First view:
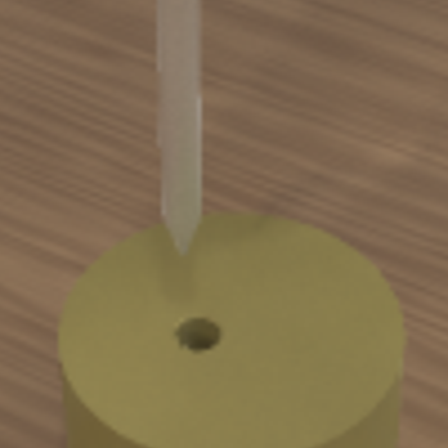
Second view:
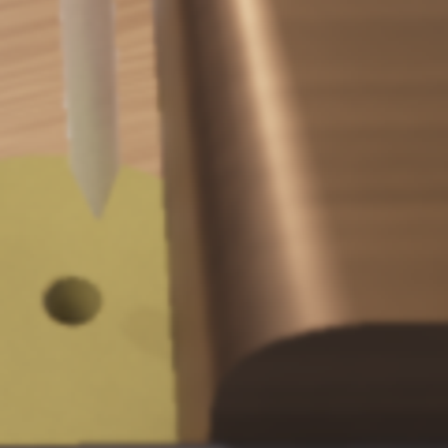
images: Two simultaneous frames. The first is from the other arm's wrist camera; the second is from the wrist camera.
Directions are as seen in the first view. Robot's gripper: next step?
Swing the held pin's tail end 2 degrees farther from the camera, pivoting on its lower end. Move the held pin 1.5 mm right and 1.8 mm closer to the camera. Then guide it straight in.
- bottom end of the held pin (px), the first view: (182, 253)
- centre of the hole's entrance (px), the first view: (197, 332)
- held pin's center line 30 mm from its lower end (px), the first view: (178, 51)
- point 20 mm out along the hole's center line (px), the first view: (194, 205)
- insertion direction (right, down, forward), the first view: [0.05, 0.71, 0.70]
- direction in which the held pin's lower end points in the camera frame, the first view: [0.04, 0.69, 0.73]
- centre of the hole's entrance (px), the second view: (72, 299)
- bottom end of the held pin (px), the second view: (98, 216)
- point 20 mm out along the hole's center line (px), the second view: (70, 143)
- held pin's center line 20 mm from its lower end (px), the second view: (89, 44)
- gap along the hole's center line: 11.0 mm
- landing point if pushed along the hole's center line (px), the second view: (98, 299)
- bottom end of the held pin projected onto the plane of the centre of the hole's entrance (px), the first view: (184, 321)
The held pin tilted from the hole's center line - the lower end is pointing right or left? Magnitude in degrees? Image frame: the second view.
right, 2 degrees
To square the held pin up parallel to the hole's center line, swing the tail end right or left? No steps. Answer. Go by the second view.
right
